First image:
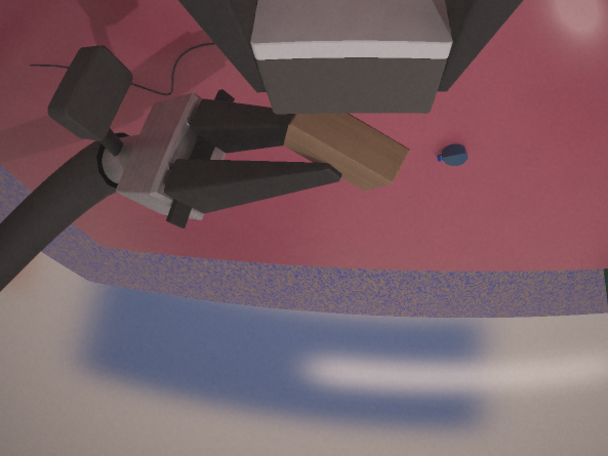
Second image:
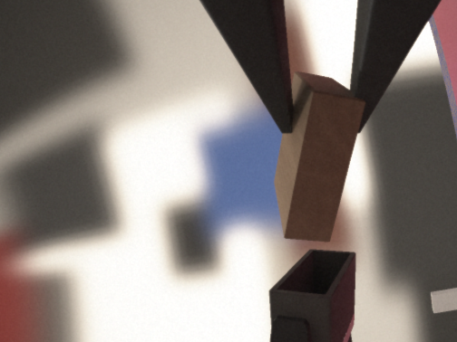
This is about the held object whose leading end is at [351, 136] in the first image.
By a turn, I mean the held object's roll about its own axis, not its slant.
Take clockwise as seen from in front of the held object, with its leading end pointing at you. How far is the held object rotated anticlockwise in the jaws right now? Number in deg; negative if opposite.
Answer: -10.7
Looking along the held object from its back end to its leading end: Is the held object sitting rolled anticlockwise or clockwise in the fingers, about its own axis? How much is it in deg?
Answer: anticlockwise, 10.7°
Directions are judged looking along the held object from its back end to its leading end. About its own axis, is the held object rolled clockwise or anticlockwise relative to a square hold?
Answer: anticlockwise
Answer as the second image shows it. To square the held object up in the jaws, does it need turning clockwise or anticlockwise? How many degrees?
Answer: clockwise, 10.7°
